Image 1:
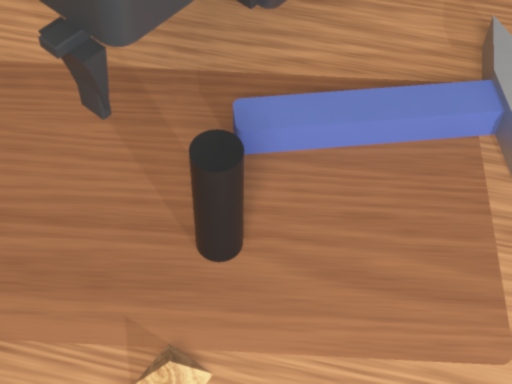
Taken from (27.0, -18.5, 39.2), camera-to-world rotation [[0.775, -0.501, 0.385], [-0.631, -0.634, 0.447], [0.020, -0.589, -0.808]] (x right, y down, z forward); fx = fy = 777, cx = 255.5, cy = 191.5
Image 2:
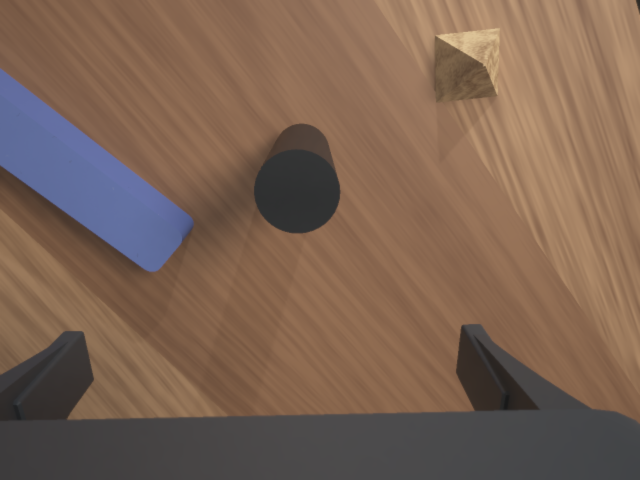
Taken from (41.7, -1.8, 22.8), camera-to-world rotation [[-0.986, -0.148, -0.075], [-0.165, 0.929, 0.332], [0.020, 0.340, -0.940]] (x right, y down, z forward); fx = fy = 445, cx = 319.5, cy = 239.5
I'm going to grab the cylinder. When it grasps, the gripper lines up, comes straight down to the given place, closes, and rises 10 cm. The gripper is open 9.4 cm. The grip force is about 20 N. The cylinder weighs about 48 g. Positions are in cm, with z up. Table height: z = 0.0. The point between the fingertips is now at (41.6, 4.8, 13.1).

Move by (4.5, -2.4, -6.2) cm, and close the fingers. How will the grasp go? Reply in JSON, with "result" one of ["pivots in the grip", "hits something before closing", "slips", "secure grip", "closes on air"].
{"result": "hits something before closing"}

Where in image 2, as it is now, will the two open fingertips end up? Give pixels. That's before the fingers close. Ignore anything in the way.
(42, 183) and (303, 179)

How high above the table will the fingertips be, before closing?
6.9 cm
